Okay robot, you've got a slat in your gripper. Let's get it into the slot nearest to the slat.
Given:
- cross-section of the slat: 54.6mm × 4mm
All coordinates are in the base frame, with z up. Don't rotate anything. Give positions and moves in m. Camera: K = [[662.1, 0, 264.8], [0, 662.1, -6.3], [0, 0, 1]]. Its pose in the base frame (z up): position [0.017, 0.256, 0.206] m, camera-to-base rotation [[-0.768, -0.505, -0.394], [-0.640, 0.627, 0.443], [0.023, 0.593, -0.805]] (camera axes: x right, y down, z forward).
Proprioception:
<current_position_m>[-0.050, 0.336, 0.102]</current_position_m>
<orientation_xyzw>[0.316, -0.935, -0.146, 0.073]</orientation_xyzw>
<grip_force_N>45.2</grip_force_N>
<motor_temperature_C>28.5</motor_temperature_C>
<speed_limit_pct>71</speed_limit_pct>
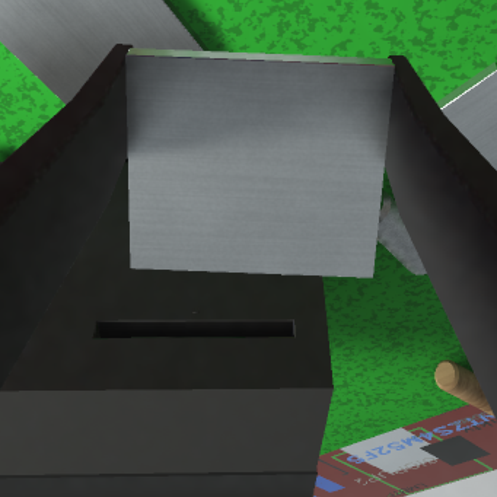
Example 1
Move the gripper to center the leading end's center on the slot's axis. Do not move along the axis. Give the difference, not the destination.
[0.012, 0.009, -0.009]
